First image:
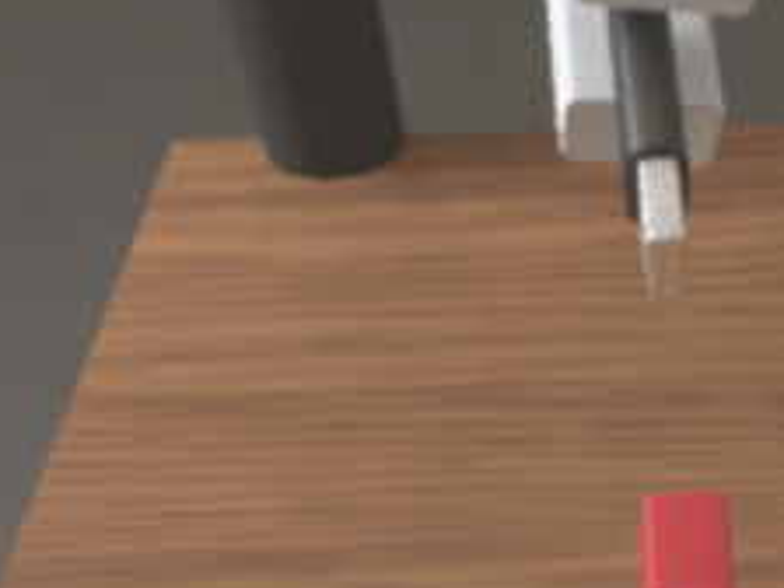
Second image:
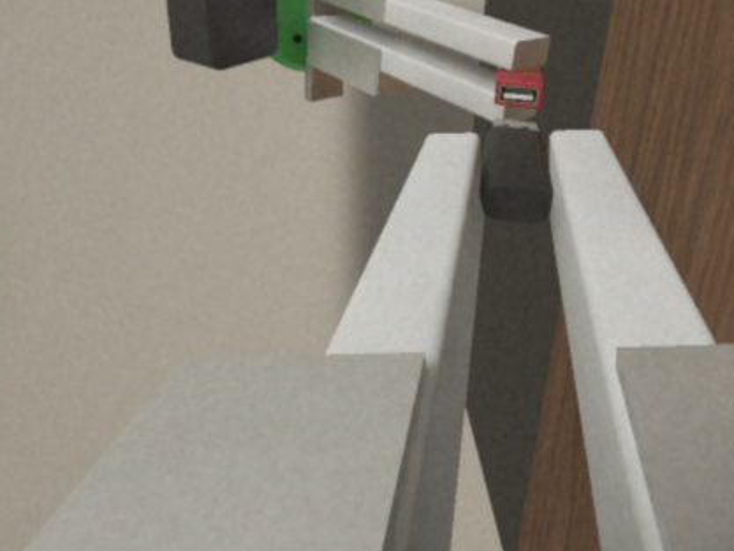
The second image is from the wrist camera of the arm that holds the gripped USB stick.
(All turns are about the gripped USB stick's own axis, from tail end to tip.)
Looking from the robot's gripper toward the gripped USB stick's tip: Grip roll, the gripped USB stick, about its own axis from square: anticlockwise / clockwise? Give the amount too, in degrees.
clockwise, 9°
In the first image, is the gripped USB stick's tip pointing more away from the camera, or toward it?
toward
